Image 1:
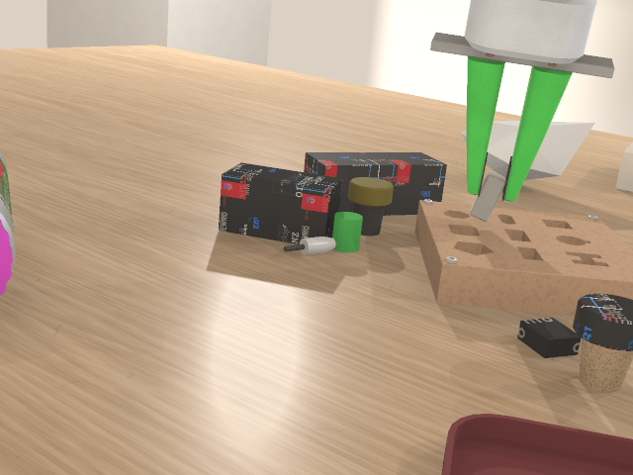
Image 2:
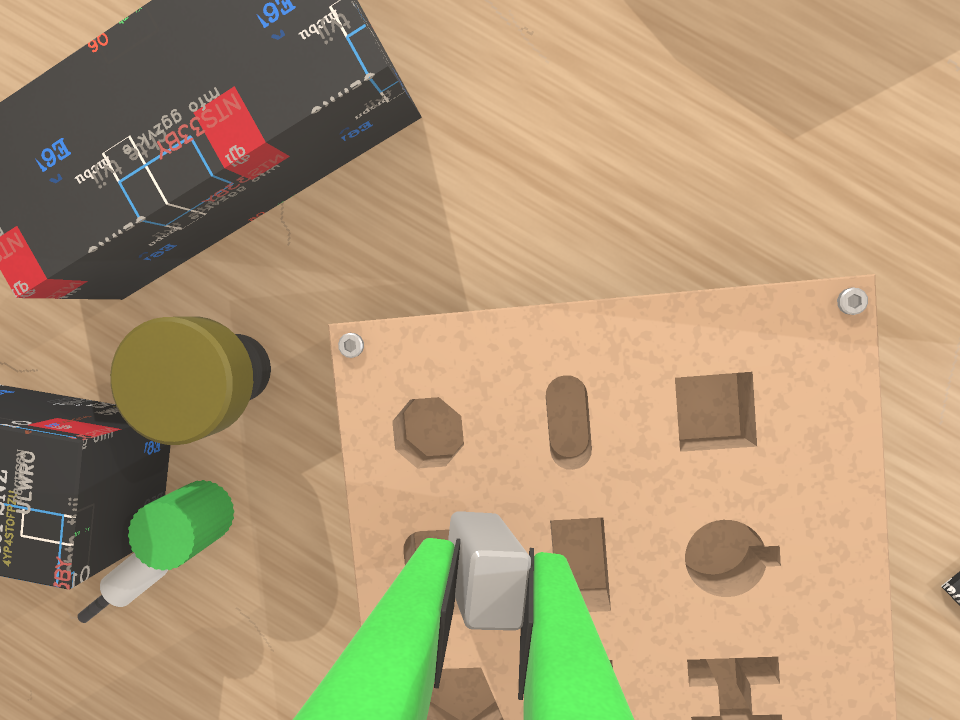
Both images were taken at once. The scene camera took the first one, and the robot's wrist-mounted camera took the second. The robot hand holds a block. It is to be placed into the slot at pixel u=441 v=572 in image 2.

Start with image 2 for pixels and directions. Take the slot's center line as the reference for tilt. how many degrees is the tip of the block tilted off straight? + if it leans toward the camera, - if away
-7°

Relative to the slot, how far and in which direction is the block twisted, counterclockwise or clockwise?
It's twisted 12° clockwise.

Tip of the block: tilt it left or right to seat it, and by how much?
Right by 15°

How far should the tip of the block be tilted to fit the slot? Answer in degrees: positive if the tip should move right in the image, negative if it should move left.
+15°

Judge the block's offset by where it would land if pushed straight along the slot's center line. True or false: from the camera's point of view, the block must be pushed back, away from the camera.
True

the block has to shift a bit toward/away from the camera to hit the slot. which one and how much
away, 12 mm

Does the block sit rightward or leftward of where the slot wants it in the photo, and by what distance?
Rightward, 5 mm
